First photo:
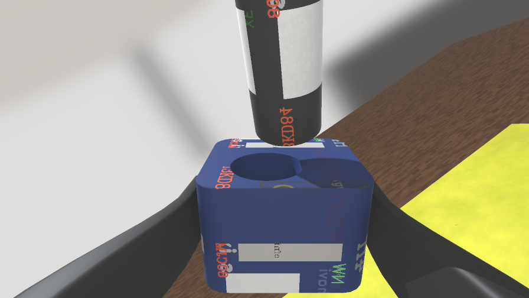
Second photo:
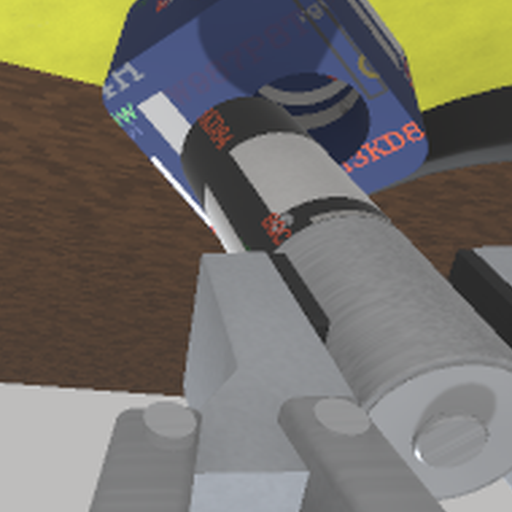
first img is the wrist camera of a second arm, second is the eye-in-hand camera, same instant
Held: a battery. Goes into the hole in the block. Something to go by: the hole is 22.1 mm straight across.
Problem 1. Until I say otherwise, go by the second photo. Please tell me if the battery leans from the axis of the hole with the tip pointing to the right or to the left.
left

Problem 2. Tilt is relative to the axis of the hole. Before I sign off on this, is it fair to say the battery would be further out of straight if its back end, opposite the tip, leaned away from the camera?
No
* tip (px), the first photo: (287, 127)
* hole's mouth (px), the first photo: (266, 165)
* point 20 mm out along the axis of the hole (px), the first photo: (266, 98)
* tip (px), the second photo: (239, 149)
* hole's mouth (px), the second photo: (303, 125)
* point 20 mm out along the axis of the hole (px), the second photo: (305, 188)
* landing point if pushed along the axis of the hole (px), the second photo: (240, 122)
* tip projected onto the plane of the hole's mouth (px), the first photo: (287, 155)

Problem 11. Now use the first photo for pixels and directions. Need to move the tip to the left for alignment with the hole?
yes

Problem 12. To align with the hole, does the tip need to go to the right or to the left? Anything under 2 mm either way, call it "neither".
left
